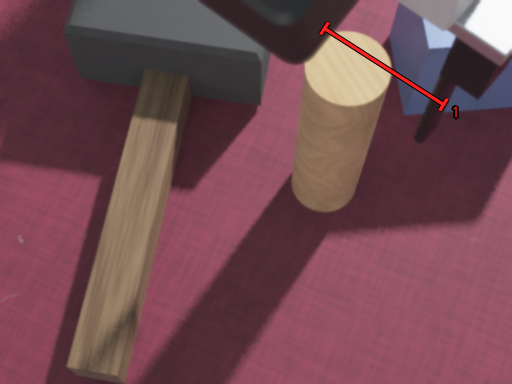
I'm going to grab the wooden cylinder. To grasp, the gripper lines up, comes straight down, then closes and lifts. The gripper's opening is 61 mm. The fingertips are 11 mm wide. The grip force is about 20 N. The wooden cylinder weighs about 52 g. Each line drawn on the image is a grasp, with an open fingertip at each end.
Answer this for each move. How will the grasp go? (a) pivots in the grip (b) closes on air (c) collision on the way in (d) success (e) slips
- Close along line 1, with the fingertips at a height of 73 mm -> b
